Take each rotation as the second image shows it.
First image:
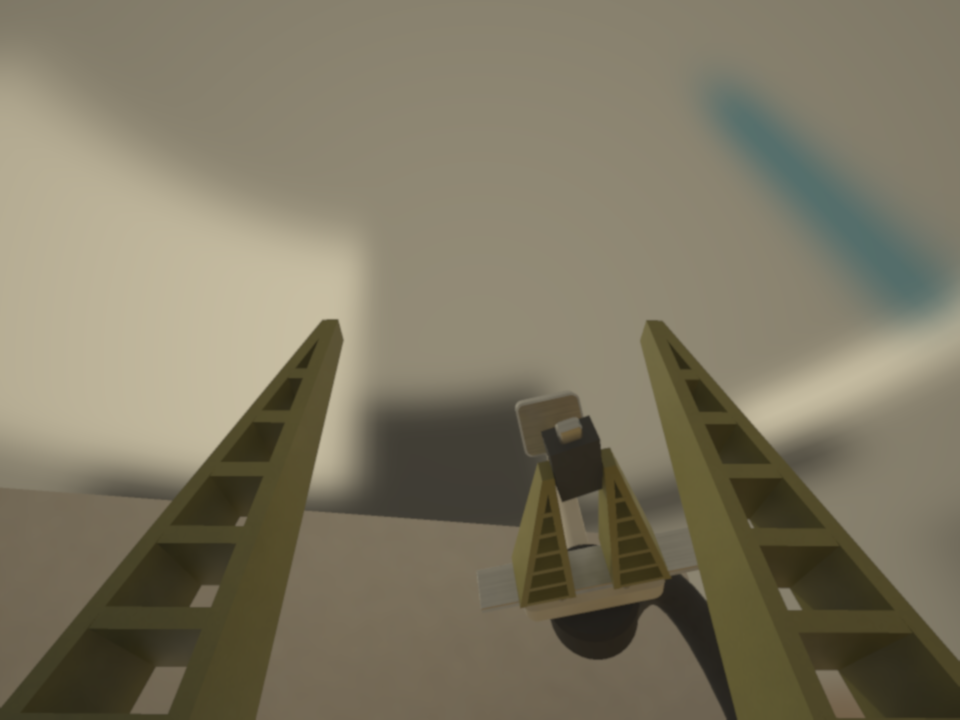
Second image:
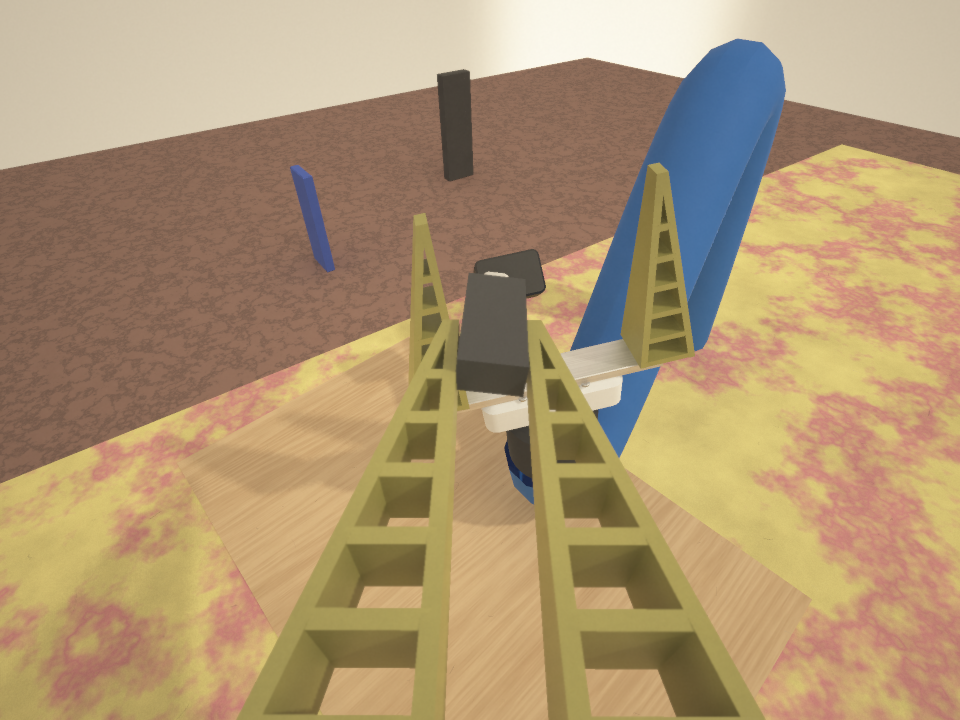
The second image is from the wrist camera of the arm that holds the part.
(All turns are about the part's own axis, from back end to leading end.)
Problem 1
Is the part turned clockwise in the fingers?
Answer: yes
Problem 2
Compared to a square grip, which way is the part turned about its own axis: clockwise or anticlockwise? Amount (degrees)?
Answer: clockwise, 6°
